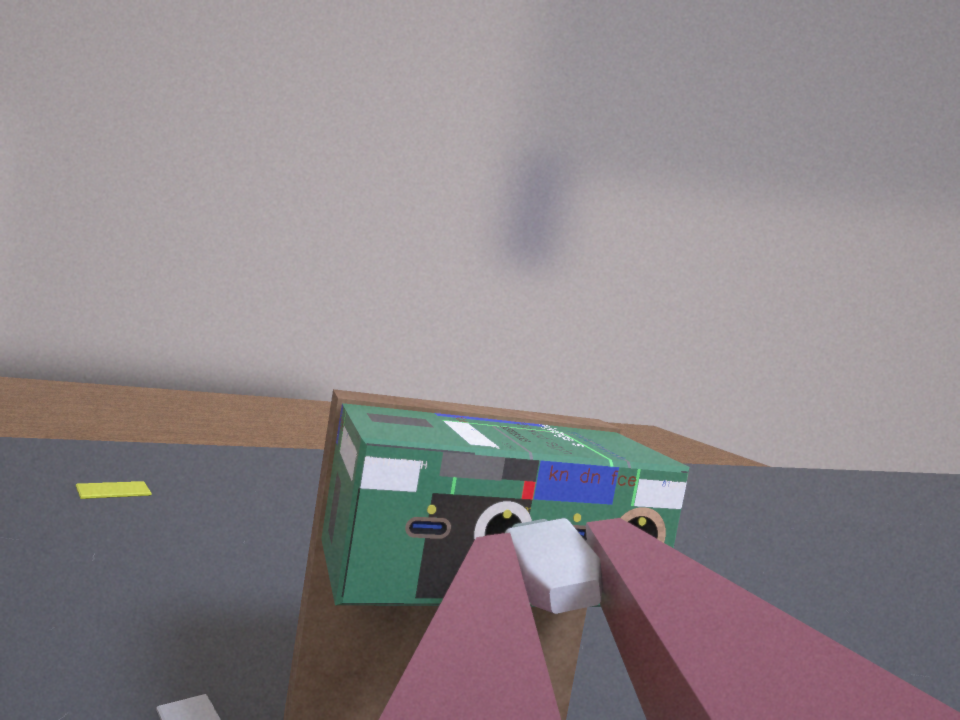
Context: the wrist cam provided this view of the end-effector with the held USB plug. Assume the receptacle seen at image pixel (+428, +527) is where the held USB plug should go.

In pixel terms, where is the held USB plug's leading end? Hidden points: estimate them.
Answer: (530, 526)
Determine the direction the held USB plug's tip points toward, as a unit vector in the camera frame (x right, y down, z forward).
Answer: [-0.16, -0.11, 0.98]
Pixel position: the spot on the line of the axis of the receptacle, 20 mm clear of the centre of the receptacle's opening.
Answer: (452, 565)
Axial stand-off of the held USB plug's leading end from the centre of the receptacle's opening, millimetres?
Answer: 13 mm
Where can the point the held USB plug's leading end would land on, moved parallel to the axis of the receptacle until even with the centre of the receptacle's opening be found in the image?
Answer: (509, 506)
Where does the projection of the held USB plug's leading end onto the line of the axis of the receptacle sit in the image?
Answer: (442, 551)
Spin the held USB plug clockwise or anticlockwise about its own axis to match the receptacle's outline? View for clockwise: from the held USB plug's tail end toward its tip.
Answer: Clockwise
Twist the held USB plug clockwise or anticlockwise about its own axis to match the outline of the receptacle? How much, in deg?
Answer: 17° clockwise
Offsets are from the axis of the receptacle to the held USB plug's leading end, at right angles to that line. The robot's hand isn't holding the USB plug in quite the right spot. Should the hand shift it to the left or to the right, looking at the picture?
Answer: It should shift it to the left.
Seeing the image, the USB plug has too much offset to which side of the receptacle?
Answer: The right
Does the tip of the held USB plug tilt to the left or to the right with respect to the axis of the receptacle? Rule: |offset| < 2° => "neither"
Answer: Right
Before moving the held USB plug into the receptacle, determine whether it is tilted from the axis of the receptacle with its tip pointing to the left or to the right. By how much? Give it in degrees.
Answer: 9° right
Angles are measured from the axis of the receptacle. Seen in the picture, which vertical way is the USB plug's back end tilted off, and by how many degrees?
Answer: Up, 2°
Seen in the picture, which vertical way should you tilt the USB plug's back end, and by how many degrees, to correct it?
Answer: Down, 2°
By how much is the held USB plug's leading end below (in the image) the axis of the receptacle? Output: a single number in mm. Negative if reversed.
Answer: -3
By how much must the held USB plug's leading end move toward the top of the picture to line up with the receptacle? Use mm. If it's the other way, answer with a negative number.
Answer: -3
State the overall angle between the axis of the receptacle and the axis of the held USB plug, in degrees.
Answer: 9
